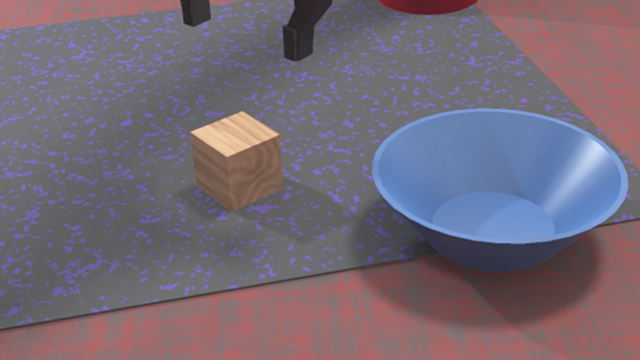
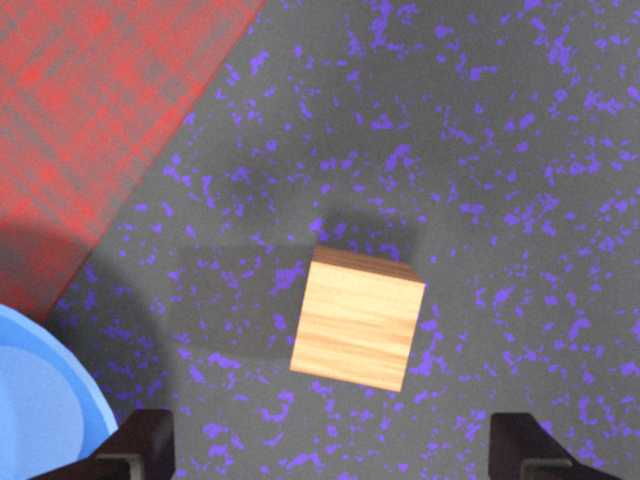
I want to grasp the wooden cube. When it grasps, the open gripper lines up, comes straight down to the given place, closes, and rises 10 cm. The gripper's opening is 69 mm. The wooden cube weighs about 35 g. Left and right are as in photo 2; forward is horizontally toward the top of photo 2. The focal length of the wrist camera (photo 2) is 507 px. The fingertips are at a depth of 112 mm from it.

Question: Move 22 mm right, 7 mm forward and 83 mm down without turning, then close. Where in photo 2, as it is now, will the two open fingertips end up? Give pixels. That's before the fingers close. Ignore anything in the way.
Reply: [297, 309] and [479, 310]

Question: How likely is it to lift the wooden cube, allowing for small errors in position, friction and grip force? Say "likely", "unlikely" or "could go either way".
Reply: could go either way

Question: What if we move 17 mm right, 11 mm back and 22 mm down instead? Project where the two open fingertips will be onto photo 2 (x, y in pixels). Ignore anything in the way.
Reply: [264, 436] and [525, 439]

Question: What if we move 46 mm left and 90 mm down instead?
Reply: [129, 321] and [301, 322]
